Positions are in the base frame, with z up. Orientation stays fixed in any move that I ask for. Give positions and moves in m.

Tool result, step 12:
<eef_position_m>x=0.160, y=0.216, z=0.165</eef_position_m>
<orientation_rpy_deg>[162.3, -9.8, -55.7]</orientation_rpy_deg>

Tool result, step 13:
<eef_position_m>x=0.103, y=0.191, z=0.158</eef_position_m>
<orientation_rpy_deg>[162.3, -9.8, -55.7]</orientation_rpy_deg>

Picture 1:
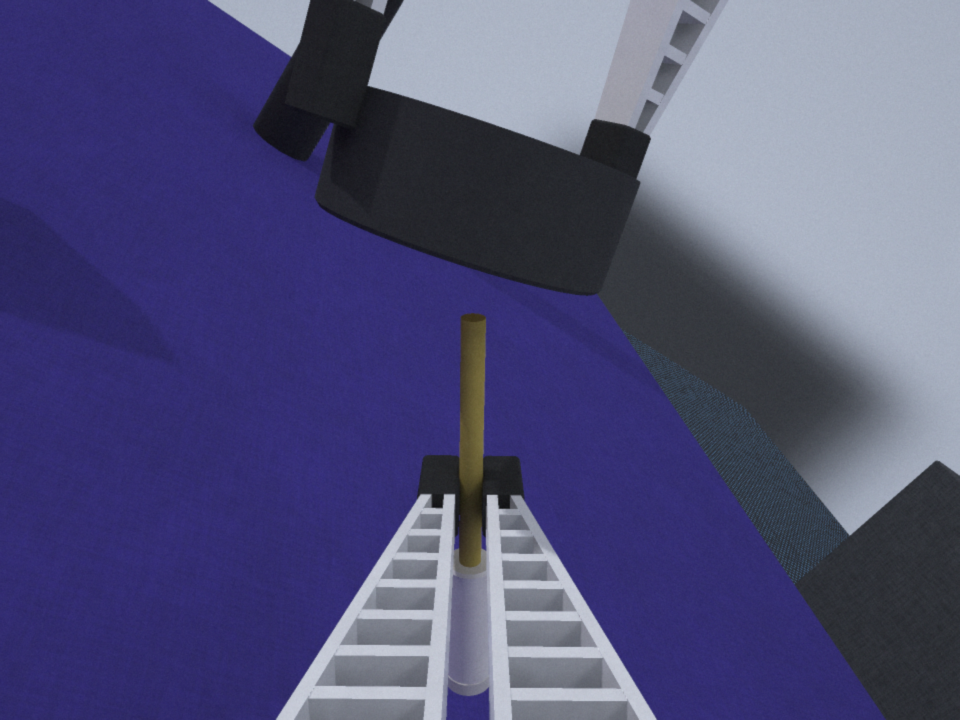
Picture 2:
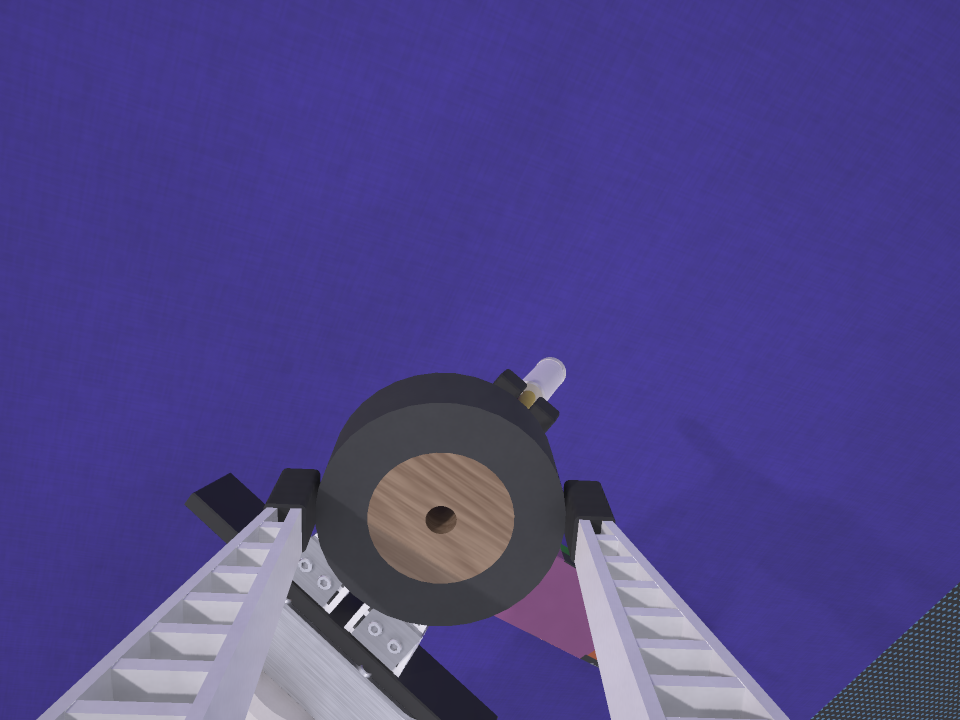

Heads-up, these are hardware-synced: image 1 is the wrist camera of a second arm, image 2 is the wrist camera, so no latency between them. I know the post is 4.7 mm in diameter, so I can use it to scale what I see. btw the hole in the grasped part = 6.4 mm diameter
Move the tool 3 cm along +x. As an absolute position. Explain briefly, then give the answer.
Now at x=0.103, y=0.191, z=0.158
Move by x=0.030, y=0.000, z=0.000
x: 0.103 + 0.030 = 0.133
y: 0.191 + 0.000 = 0.191
z: 0.158 + 0.000 = 0.158
=> x=0.133, y=0.191, z=0.158
